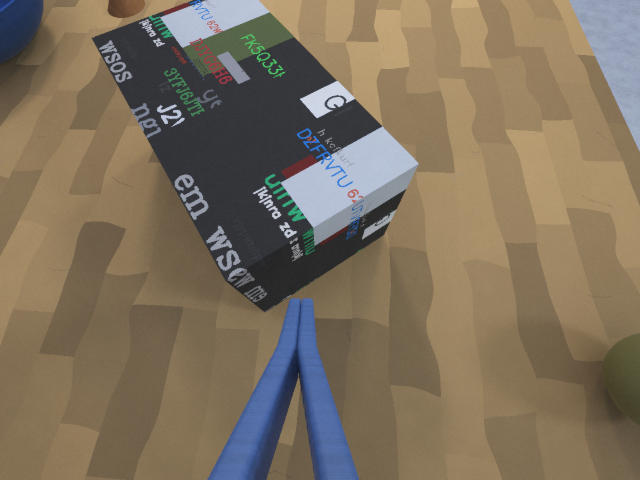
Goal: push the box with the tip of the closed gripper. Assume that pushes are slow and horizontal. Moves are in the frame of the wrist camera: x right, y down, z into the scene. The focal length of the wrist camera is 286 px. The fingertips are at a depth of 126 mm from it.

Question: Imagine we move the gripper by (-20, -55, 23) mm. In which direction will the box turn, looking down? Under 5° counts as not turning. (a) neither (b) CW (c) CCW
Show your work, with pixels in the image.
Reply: The push goes from (302, 315) to (266, 198).
In the image, it goes mostly up.
The center of mass is at (252, 146). Projected to the push's height, it's at (242, 115).
The push's line passes through the center of mass.
Pushing up, through the center of mass, slides it with almost no turn.
Answer: a

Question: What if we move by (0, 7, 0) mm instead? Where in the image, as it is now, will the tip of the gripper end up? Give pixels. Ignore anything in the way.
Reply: (302, 332)

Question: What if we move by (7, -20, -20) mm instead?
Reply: (316, 276)
